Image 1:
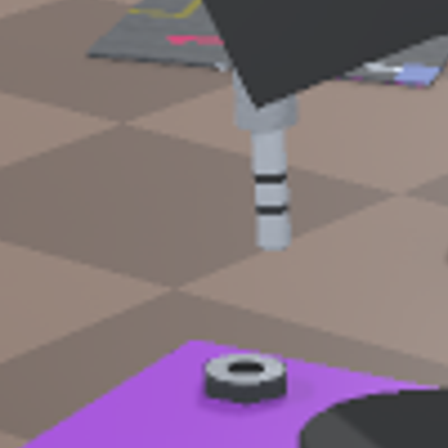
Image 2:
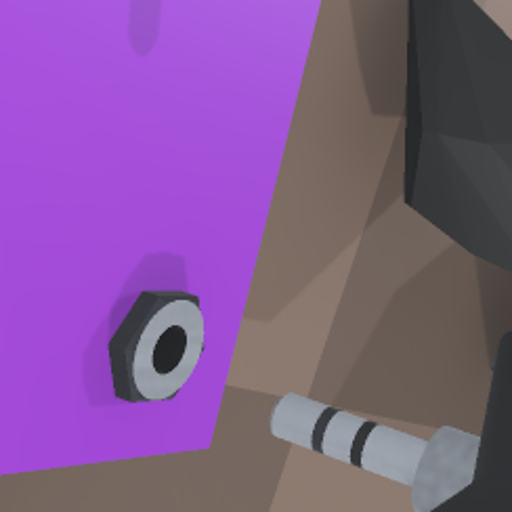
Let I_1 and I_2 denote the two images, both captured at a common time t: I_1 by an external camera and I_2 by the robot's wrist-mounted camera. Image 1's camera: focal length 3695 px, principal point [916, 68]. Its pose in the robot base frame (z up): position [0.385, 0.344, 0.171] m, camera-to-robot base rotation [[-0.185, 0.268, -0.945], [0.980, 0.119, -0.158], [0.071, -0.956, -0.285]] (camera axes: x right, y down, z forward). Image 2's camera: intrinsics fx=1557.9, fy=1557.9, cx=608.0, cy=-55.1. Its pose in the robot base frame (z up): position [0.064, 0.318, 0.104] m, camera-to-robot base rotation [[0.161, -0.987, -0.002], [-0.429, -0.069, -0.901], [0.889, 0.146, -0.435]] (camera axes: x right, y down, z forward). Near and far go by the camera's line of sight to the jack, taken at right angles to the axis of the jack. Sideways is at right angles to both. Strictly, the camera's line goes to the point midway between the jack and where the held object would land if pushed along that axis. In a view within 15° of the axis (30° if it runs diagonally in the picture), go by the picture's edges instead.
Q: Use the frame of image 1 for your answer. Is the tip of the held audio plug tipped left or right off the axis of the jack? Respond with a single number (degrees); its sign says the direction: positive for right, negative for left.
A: 5
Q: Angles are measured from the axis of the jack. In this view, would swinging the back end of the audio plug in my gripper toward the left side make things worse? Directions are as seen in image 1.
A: Yes
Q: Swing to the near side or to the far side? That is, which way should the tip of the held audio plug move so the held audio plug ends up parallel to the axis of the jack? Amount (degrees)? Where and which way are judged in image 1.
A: far side, 5°
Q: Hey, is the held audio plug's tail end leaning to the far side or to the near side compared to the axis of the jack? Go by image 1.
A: far side
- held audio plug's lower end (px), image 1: [275, 248]
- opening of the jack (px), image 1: [245, 368]
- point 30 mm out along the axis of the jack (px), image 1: [250, 108]
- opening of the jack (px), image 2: [169, 349]
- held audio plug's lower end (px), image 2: [278, 412]
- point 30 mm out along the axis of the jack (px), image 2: [468, 450]
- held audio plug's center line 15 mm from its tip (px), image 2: [444, 472]
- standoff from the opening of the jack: 14.0 mm
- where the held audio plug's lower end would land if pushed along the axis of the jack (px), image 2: [144, 366]
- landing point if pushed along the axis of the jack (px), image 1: [272, 368]
